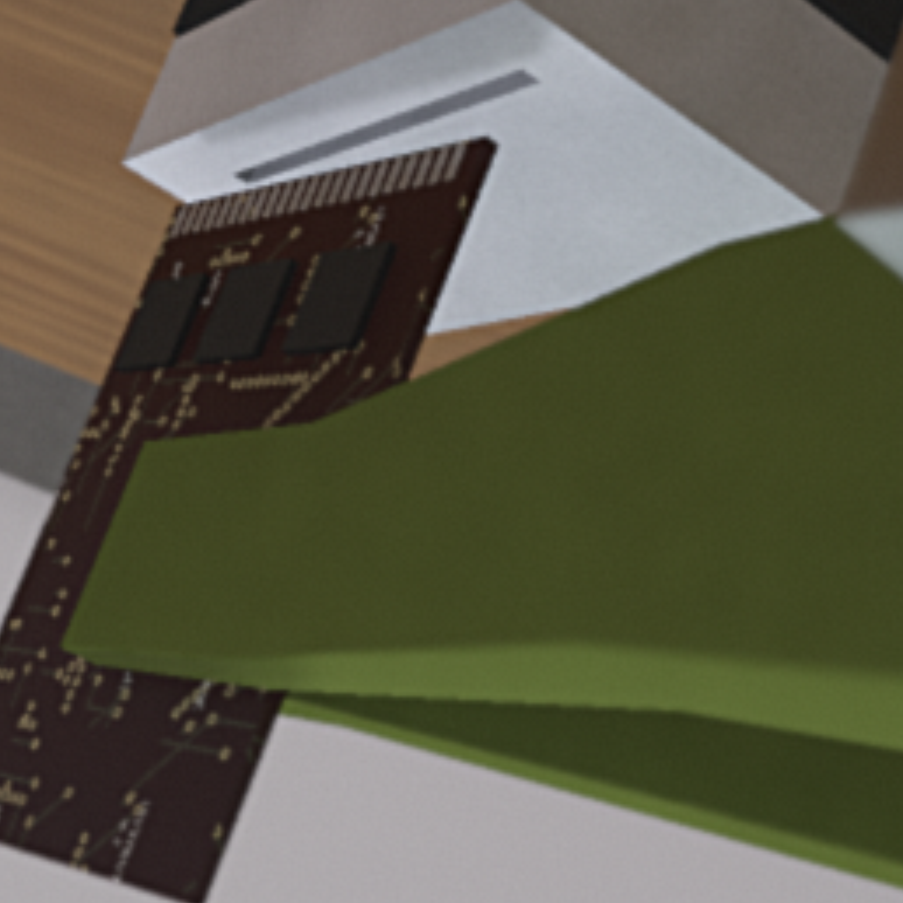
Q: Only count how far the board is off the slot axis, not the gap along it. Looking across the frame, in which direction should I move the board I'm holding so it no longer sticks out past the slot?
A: To the right.
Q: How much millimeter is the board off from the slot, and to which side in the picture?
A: 2.6 mm to the left
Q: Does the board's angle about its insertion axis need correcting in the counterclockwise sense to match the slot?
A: Yes.
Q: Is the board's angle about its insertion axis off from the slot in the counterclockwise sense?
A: No.
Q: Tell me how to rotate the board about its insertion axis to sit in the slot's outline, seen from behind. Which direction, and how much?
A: Counterclockwise, 5.2 degrees
